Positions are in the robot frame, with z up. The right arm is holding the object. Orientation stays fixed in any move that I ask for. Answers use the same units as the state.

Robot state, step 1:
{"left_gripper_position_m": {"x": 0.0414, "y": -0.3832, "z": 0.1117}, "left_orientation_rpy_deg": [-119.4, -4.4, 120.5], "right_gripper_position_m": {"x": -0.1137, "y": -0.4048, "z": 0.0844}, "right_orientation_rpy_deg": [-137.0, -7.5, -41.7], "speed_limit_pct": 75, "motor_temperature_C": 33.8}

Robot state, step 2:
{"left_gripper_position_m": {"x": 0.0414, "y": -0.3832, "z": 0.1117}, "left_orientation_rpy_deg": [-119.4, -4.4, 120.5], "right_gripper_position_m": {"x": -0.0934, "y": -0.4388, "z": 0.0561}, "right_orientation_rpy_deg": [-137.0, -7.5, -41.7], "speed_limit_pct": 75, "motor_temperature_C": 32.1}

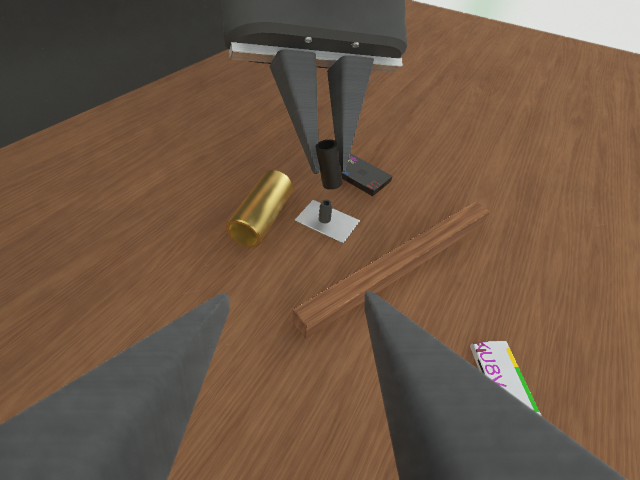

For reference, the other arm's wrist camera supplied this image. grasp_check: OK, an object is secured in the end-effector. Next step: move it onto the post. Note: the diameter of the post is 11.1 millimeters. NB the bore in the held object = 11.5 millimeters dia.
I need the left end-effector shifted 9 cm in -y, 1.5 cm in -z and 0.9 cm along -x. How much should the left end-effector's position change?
{"x": -0.0090, "y": -0.0900, "z": -0.0150}
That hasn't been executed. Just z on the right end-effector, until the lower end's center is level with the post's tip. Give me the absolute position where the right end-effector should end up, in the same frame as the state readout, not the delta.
{"x": -0.0934, "y": -0.4388, "z": 0.0305}
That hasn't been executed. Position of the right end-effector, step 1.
{"x": -0.1137, "y": -0.4048, "z": 0.0844}
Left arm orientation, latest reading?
[-119.4, -4.4, 120.5]
